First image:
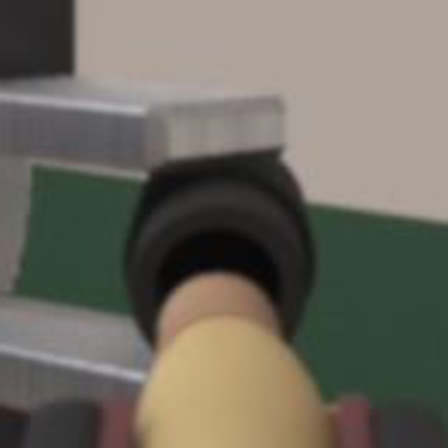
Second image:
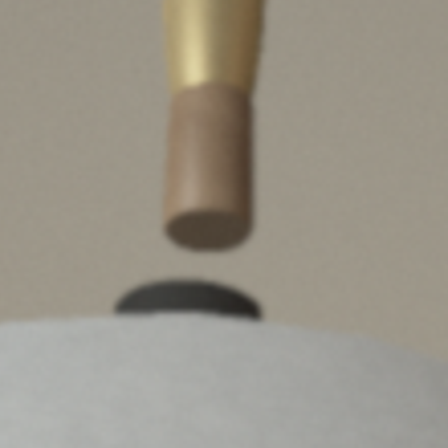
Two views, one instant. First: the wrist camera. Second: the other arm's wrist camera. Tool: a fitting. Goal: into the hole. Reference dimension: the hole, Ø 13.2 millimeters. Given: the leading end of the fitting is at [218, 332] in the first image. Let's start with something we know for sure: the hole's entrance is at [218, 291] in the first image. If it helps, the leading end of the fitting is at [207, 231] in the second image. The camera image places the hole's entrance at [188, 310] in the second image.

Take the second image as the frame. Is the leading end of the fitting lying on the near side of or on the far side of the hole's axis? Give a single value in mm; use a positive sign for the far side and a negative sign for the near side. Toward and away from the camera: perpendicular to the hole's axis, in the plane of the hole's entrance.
+0.2
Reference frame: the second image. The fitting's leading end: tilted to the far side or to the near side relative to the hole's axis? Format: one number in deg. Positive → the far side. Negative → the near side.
-2
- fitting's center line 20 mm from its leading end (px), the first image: [223, 376]
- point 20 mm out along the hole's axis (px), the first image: [215, 329]
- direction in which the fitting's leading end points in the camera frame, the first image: [-0.09, -0.13, 0.99]
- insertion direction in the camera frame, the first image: [-0.06, -0.13, 0.99]
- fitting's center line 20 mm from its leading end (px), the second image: [211, 107]
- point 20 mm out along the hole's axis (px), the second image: [194, 171]
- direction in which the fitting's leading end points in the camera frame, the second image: [-0.03, 0.94, -0.33]
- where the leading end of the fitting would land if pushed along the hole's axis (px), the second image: [205, 311]
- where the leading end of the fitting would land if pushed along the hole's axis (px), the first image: [219, 310]
